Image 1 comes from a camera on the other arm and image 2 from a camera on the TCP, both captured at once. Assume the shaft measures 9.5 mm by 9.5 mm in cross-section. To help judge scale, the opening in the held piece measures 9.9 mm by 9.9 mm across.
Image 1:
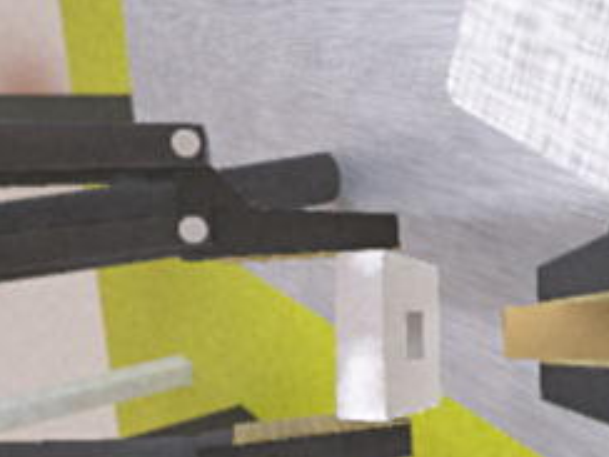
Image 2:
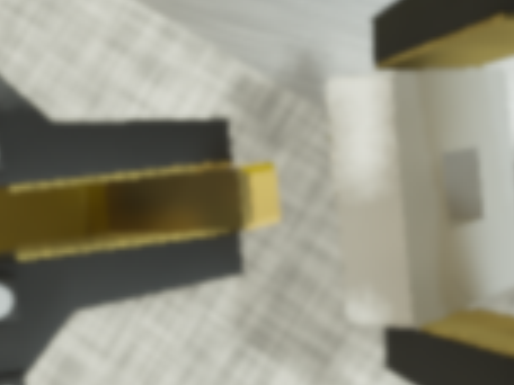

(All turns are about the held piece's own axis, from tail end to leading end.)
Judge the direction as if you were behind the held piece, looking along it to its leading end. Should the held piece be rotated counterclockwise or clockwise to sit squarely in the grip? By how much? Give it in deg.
clockwise, 6 degrees
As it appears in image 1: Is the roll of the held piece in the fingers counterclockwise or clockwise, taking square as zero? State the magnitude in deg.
clockwise, 6 degrees
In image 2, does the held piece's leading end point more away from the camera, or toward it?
away
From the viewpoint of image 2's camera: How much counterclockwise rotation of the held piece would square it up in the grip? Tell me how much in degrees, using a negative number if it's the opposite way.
-6
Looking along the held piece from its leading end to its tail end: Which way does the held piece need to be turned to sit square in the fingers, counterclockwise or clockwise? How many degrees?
counterclockwise, 6 degrees
